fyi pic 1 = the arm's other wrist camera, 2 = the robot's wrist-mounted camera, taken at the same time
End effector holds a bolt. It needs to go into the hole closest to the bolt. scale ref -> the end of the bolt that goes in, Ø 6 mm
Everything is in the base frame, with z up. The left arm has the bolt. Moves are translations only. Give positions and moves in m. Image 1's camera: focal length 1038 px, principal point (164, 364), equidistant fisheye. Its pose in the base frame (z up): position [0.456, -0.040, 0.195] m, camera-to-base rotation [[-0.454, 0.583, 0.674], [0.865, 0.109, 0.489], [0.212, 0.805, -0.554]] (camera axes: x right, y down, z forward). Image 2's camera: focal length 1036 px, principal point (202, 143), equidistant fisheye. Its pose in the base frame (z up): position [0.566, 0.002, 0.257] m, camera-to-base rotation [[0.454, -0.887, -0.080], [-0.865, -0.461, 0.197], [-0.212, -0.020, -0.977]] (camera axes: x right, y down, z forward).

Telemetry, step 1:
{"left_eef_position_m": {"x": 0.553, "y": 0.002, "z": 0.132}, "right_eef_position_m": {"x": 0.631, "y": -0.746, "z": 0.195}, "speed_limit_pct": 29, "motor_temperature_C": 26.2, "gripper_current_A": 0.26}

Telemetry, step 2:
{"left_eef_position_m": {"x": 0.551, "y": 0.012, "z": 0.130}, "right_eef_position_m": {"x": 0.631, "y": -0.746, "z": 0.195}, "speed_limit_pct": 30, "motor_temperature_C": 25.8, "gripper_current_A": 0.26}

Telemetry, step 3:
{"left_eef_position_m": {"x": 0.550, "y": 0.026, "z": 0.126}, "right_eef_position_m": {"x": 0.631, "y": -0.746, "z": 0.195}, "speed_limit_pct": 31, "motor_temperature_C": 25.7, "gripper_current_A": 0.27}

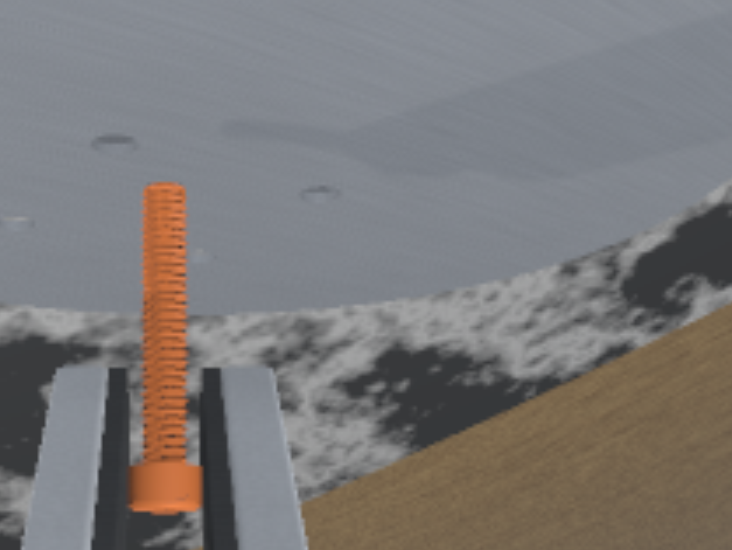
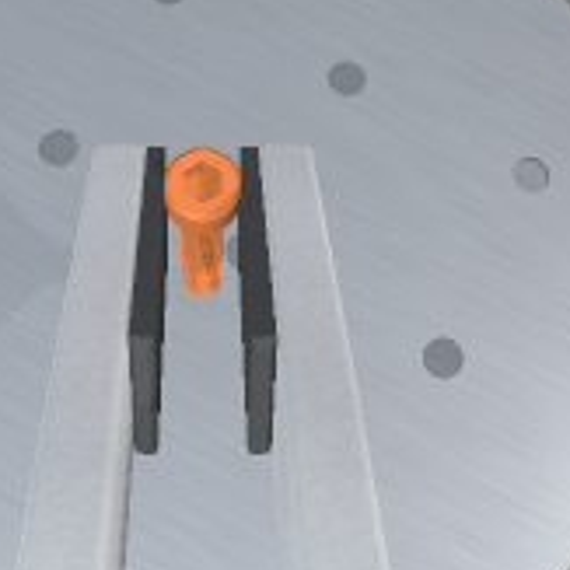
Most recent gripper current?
0.27 A
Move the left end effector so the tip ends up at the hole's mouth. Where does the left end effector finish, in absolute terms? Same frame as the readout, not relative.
{"x": 0.555, "y": 0.024, "z": 0.112}
